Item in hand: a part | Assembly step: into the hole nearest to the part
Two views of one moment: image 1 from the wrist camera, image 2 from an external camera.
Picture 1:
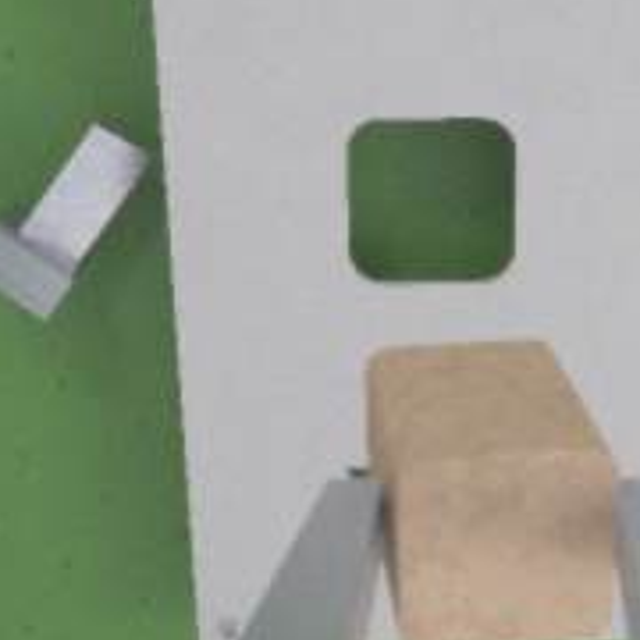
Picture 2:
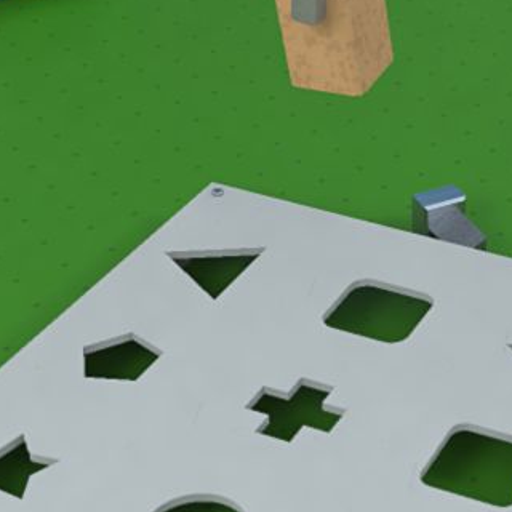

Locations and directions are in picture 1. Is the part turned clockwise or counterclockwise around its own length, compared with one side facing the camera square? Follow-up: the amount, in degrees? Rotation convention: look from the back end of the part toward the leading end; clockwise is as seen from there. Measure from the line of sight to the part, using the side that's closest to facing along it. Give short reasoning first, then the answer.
Across its leading end, its midline runs from x=366, y=436 to x=553, y=423
Square to the camera, that would run from x=372, y=464 to x=549, y=396
So it's rolled about 19° clockwise
Final answer: clockwise, 19 degrees
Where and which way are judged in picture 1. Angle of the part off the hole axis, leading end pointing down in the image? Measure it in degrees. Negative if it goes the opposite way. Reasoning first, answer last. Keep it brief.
Leading end at x=461, y=430
20 mm back along its center line: x=492, y=511
If it were straight, that would be at x=472, y=500
The difference has a component of 12.4 px down in the image
At about 8.7 px/mm, that's 12.4 / 8.7 = 1.4 mm
Its back end leans asin(1.4 / 20) = 4° that way, so its leading end points up in the image
Final answer: -4
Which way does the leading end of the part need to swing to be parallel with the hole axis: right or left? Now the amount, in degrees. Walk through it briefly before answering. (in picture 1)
Leading end at x=461, y=430
20 mm back along its center line: x=492, y=511
If it were straight, that would be at x=472, y=500
The difference has a component of 19.9 px right
At about 9.54 px/mm, that's 19.9 / 9.54 = 2.1 mm
Its back end leans asin(2.1 / 20) = 6° that way, so its leading end points left
Final answer: right, 6 degrees
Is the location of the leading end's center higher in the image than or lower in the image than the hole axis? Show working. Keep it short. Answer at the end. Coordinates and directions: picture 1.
Leading end at x=461, y=430, hole at x=432, y=203
Gap along the axis ≈ 77.9 mm
Pushed straight in, it lands at x=433, y=257
Its miss has a component of 54.2 px down in the image
Scale that way ≈ 5.95 px/mm
Offset = 54.2 / 5.95 = 9.1 mm
Final answer: lower
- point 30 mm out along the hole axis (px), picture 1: x=440, y=250
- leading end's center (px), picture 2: x=342, y=70
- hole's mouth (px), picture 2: x=378, y=309
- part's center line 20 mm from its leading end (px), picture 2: x=331, y=5
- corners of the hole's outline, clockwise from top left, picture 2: x=358, y=275, x=439, y=296, x=400, y=346, x=315, y=323
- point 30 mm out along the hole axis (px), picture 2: x=376, y=225
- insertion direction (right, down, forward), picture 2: [-0.06, 0.82, 0.57]
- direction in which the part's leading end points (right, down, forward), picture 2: [0.04, 0.77, 0.63]
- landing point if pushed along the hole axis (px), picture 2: x=351, y=302
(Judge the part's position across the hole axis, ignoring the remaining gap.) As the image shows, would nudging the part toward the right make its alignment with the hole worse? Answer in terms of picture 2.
No
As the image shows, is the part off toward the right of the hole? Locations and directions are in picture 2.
No
